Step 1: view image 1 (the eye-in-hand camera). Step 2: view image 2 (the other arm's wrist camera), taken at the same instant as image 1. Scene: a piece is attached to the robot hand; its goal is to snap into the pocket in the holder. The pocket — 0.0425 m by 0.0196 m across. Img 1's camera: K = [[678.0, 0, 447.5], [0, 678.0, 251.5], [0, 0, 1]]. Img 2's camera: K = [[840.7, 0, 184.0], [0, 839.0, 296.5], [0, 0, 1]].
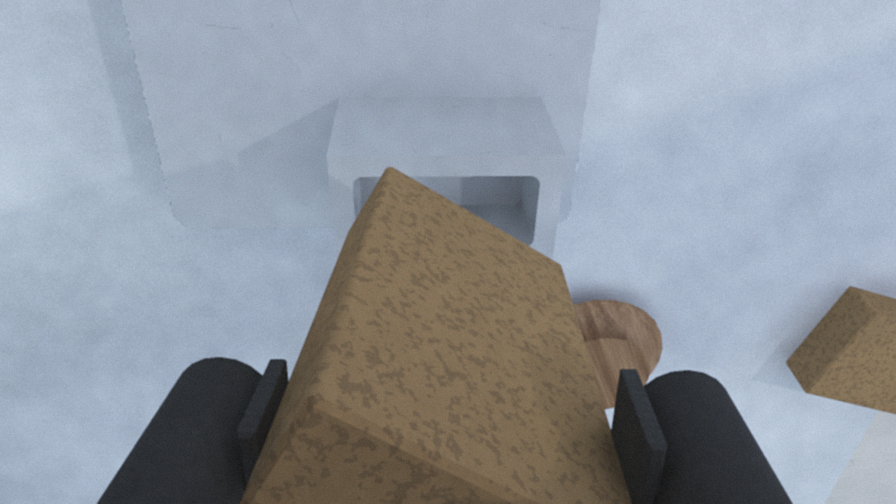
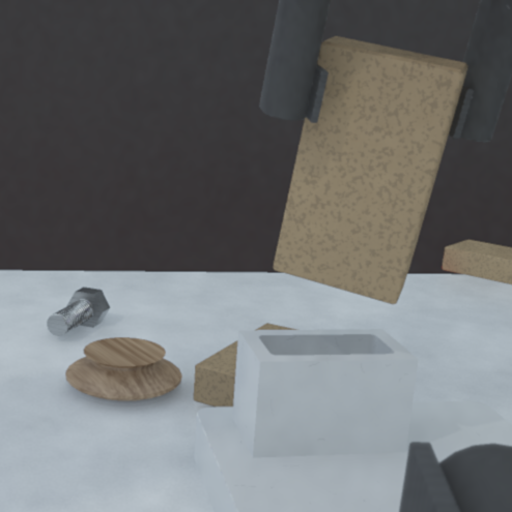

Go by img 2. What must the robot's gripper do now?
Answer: Tilt the piece's tail end 7.5° left and 7.9° to the far side, pivoting on its tip. Turn it 30.2° counterclockwise, as seen from its tail end. Move the piece 1.9 mm left and 6.6 mm to the far side. Then guide it straight in.
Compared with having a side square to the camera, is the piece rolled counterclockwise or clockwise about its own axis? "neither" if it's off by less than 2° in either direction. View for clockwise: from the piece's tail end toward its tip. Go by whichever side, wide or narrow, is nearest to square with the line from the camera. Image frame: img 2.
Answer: clockwise
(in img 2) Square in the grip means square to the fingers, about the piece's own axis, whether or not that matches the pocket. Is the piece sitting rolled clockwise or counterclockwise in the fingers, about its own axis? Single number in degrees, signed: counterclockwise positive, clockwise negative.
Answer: -30.2
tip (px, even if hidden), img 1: (455,249)
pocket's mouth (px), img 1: (446,213)
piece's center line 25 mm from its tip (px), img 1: (454,312)
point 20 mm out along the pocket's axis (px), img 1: (450,263)
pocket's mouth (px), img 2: (325,344)
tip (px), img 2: (338,278)
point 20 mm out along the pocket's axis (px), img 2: (331,287)
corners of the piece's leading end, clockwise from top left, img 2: (287,255), (400,287), (393,305), (274,270)
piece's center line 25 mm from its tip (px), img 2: (356,205)
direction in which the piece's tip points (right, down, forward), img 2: [-0.15, 0.89, 0.43]
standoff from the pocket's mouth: 24.8 mm
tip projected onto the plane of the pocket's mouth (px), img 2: (330,351)
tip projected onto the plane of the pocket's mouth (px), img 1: (449,188)
